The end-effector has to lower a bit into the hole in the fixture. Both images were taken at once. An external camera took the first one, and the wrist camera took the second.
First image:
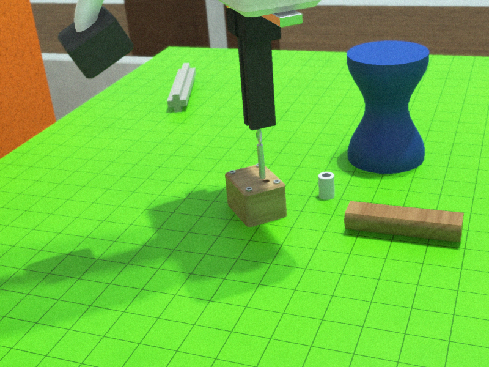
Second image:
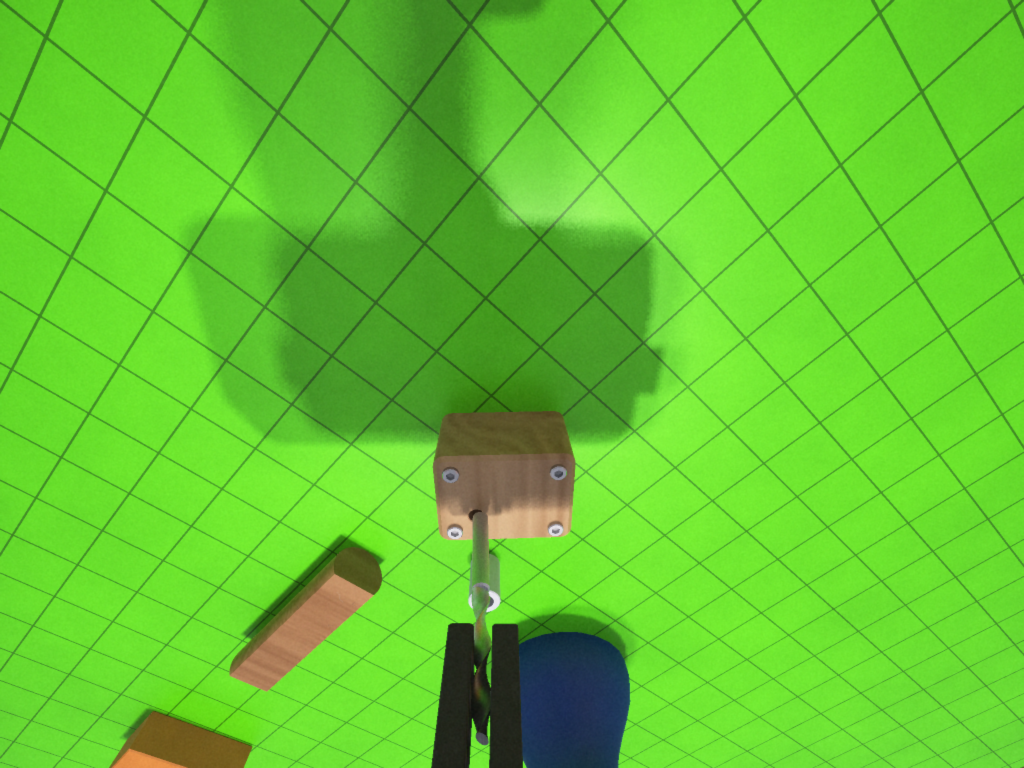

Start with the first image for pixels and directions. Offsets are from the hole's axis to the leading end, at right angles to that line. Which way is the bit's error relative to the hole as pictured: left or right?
Left

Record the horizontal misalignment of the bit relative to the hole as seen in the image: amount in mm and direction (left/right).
2.4 mm left

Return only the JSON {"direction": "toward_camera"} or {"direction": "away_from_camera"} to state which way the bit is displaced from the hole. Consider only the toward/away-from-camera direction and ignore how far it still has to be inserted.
{"direction": "away_from_camera"}

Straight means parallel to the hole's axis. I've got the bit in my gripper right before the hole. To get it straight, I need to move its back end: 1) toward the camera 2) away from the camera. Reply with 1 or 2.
1

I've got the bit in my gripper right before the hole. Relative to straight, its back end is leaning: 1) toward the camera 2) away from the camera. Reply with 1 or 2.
2
